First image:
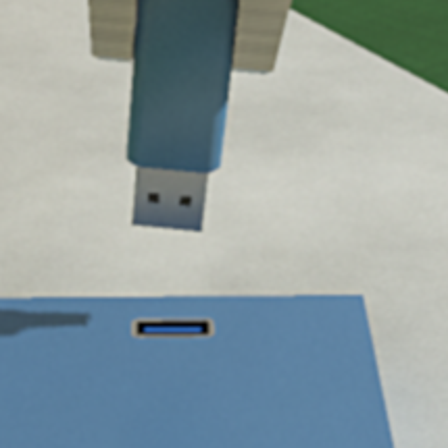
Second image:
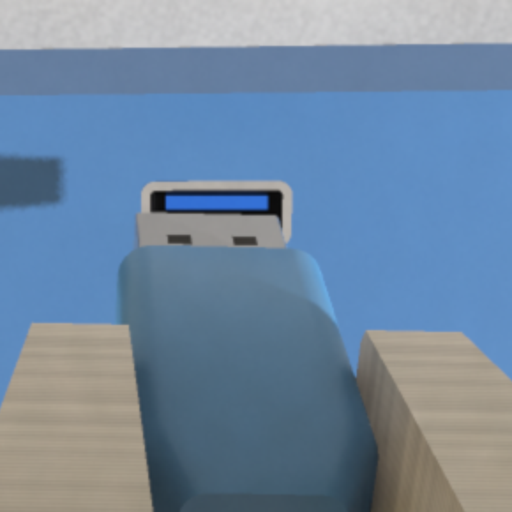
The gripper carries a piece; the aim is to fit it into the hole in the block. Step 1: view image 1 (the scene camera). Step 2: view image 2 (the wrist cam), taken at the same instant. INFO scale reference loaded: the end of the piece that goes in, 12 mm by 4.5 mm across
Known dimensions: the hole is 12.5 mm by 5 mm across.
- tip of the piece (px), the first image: (167, 223)
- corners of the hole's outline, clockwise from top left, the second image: (150, 190), (283, 189), (281, 239), (150, 239)
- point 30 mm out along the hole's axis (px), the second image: (212, 352)
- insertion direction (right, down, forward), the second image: [0.09, -0.49, 0.87]
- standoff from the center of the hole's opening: 18 mm
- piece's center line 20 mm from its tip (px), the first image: (178, 114)
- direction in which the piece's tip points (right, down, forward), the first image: [-0.03, 0.83, 0.55]
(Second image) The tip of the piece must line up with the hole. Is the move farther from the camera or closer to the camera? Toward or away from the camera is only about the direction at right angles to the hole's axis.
farther
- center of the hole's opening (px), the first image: (172, 328)
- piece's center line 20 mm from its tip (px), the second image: (225, 346)
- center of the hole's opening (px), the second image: (216, 214)
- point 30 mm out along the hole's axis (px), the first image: (172, 167)
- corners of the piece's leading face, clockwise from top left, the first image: (133, 214), (203, 221), (202, 233), (131, 226)
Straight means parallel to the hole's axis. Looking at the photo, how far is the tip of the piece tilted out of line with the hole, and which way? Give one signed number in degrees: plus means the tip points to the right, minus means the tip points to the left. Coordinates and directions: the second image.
-5°
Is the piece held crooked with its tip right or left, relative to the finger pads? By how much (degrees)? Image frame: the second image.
0°
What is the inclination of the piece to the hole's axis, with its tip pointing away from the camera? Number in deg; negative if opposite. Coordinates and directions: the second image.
-1
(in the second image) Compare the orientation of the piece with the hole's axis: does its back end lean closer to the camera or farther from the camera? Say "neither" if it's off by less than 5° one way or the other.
neither
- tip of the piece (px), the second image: (204, 237)
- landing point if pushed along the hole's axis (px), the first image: (168, 314)
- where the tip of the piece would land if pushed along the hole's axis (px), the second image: (207, 166)
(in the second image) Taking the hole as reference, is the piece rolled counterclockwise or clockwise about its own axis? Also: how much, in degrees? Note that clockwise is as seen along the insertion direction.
4° clockwise
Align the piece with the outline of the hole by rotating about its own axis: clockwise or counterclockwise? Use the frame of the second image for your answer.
counterclockwise
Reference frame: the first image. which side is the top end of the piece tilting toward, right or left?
right
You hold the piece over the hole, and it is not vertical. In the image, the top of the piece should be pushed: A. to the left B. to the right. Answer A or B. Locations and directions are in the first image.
A
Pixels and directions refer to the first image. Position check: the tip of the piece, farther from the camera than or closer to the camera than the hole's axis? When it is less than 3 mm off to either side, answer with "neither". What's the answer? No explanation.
farther
